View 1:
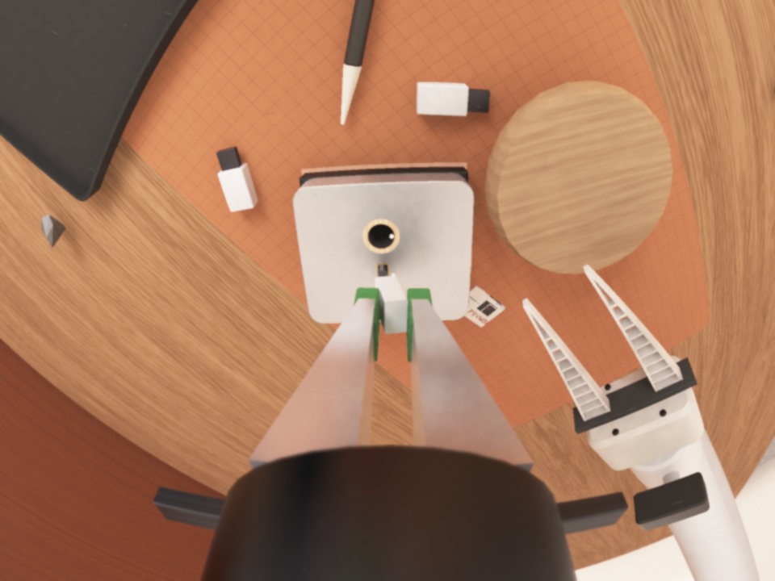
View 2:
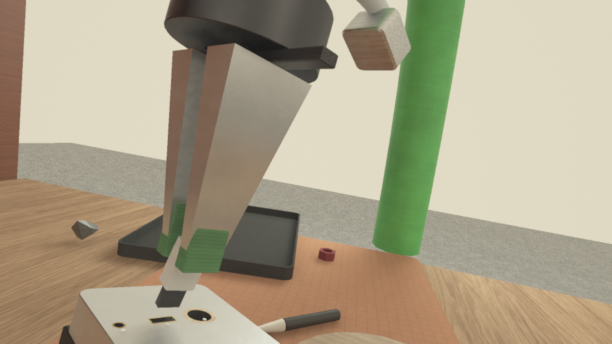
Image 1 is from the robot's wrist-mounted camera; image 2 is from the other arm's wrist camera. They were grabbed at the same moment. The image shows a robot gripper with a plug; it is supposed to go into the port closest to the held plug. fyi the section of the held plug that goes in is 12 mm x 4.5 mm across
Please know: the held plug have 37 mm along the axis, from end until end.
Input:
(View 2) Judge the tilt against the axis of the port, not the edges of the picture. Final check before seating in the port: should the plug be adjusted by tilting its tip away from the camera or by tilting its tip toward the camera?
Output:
It should be adjusted by tilting its tip 8° toward the camera.
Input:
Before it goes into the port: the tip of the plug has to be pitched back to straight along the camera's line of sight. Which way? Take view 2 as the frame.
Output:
Toward the lens
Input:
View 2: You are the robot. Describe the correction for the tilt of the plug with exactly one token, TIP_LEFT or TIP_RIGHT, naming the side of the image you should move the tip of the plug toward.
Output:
TIP_RIGHT
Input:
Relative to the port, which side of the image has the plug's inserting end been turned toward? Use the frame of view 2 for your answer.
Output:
Left
